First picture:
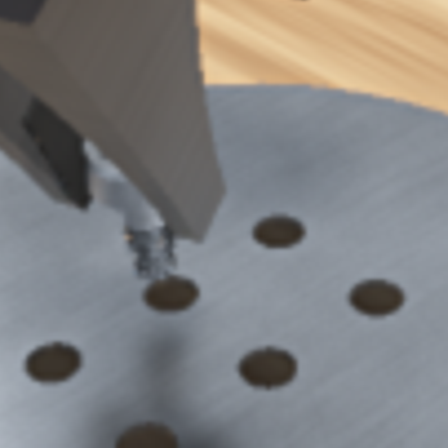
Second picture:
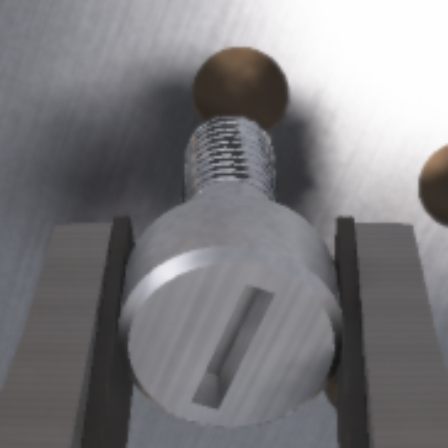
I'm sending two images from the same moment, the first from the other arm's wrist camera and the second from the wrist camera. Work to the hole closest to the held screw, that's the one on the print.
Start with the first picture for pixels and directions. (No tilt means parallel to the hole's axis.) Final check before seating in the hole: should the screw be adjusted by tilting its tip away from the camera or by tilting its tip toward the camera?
It should be adjusted by tilting its tip 10° toward the camera.

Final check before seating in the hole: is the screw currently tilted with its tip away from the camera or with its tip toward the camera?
It is tilted with its tip 10° away from the camera.

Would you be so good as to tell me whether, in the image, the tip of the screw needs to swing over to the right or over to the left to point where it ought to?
It needs to swing 3° over to the left.

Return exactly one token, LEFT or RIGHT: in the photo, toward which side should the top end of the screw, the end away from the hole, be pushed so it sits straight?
RIGHT

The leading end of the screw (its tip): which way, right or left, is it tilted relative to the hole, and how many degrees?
Right, 3°

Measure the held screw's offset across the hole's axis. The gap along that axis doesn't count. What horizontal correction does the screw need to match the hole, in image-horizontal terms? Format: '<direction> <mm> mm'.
right 2.4 mm

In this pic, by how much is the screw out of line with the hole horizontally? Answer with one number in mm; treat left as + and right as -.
+2.4 mm

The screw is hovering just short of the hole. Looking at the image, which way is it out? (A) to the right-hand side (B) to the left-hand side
B

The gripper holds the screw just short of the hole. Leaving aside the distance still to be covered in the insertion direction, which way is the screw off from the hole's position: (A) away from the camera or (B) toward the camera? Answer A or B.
B

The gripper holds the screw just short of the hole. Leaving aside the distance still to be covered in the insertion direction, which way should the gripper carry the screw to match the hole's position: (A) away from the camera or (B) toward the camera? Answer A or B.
A
